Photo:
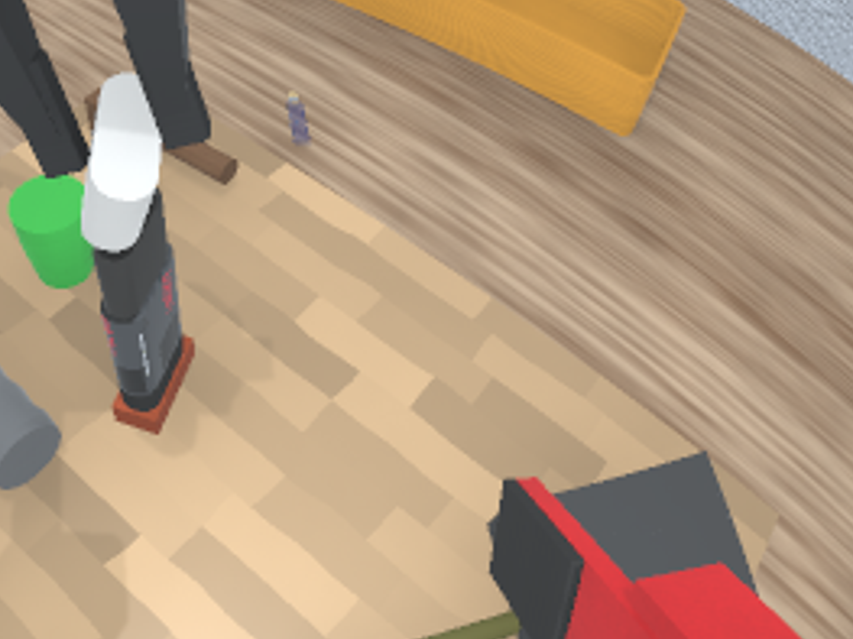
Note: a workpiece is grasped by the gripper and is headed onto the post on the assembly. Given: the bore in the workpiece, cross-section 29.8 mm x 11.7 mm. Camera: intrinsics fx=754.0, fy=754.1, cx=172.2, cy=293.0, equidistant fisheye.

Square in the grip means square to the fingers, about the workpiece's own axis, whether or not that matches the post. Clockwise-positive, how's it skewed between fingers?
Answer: +7°

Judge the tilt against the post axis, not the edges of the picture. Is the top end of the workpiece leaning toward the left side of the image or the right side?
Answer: Right side

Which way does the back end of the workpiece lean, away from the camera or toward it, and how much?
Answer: Toward the camera, 16 degrees.

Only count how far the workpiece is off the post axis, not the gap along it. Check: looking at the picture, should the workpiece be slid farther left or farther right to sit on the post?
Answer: Farther right

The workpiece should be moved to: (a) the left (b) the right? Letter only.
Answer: b

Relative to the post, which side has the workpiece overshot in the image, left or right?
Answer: Left

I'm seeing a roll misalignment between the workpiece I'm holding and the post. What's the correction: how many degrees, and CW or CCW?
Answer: 19° CW

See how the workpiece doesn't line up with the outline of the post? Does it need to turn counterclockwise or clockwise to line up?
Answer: clockwise

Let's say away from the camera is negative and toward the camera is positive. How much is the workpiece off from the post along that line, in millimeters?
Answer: +4.1 mm

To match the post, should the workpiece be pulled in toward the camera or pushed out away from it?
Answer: Pushed out
